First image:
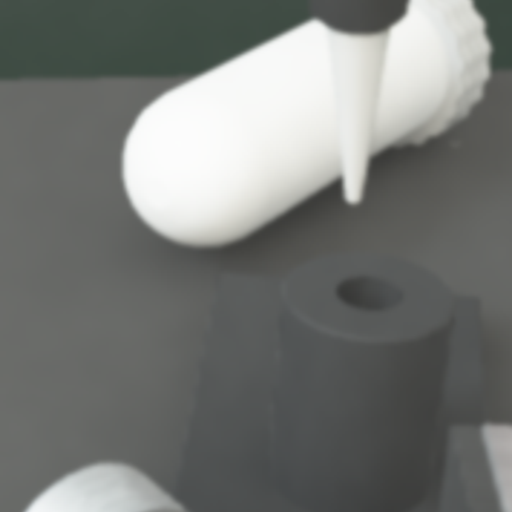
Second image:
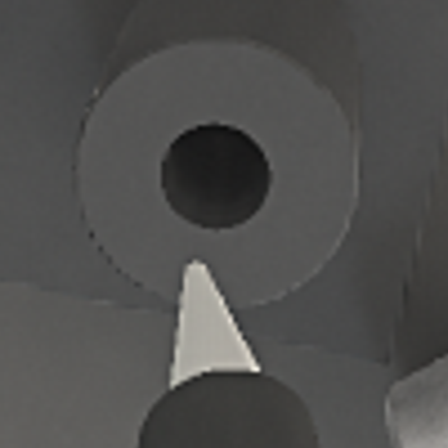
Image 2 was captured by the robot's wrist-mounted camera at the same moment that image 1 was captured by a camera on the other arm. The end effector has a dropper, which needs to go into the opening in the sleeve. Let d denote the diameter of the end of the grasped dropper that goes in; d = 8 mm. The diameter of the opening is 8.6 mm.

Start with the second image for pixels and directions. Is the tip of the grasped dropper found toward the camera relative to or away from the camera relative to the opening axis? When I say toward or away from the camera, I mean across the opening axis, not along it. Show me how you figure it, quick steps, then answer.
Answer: The second image: tip at (195, 272), opening at (215, 177)
The first image: tip at (353, 198), opening at (369, 293)
Let g be the gap along the axis, d the offset away from the second image's camera, and s the offset to the right in the second image
s ≈ 0.2 mm
In the second image it looks 7.1 mm out along the axis: 0.3 g + 0.95 d = 7.1
In the first image it looks 11.5 mm out along the axis: 0.87 g - 0.01 d - 0.5 s = 11.5
Solving: g = 13.4 mm, d = 3.3 mm
So: Away
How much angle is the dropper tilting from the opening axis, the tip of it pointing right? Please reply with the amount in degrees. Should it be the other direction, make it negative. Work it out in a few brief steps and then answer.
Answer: Tip at (195, 272)
20 mm back along its center line: (218, 398)
If it were straight, that would be at (173, 373)
The difference has a component of 50.1 px right
At about 15.16 px/mm, that's 50.1 / 15.16 = 3.3 mm
Its rear end leans asin(3.3 / 20) = 9° that way, so its tip points left
So: -9
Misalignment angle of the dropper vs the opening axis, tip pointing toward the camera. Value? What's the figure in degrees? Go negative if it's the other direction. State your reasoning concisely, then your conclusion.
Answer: Tip at (195, 272)
20 mm back along its center line: (218, 398)
If it were straight, that would be at (173, 373)
The difference has a component of 16.4 px away from the camera
At about 13.99 px/mm, that's 16.4 / 13.99 = 1.2 mm
Its rear end leans asin(1.2 / 20) = 3° that way, so its tip points toward the camera
So: 3
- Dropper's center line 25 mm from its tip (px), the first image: (358, 21)
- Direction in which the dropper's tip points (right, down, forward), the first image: [0.03, 0.77, 0.64]
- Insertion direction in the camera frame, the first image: [-0.05, 0.86, 0.51]
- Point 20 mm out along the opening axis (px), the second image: (196, 261)
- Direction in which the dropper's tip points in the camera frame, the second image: [-0.12, -0.46, 0.88]
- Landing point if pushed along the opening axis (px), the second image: (208, 216)
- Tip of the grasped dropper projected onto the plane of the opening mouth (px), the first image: (344, 291)
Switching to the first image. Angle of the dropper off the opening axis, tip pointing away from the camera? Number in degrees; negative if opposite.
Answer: 10
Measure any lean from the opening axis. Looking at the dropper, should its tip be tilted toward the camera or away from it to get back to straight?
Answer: toward
